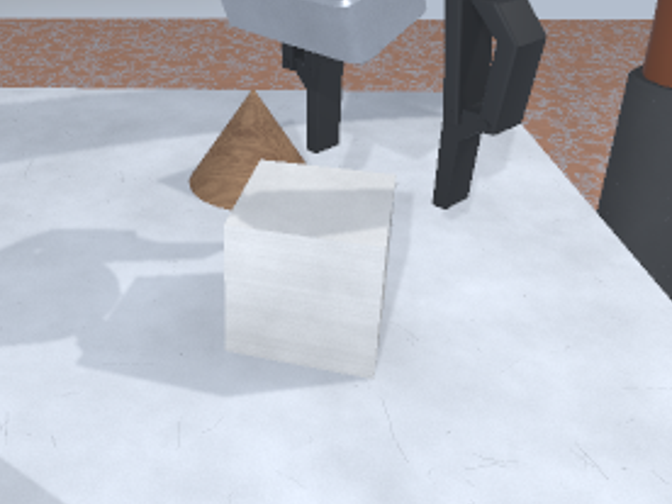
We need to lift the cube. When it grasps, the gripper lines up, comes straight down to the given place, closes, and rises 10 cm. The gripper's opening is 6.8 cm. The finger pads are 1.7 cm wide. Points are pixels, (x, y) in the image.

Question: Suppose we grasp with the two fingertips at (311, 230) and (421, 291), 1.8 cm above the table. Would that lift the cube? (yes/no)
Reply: no
